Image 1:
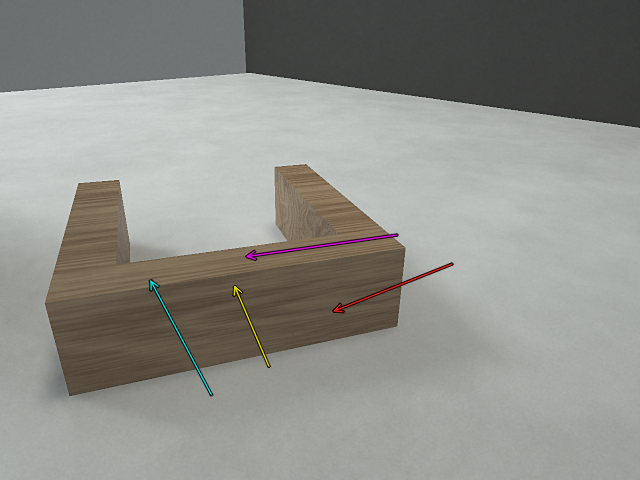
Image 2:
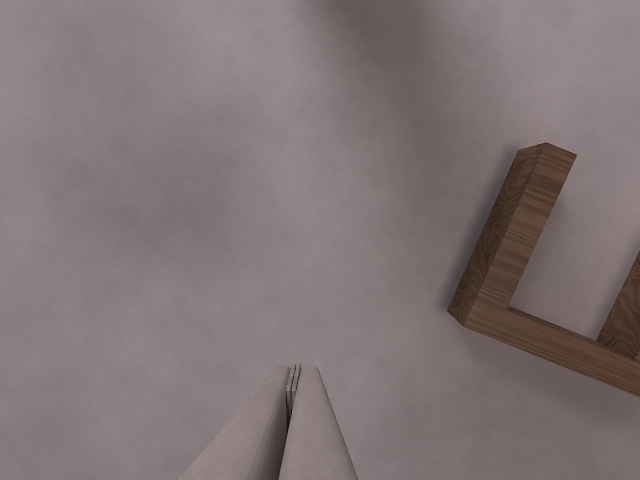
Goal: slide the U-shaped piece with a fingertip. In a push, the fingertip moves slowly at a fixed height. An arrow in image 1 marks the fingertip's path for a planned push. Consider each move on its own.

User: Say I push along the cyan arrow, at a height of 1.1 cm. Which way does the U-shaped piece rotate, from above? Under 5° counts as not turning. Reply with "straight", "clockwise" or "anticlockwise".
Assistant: clockwise

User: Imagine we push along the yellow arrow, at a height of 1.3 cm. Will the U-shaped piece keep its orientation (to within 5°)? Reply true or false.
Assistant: true
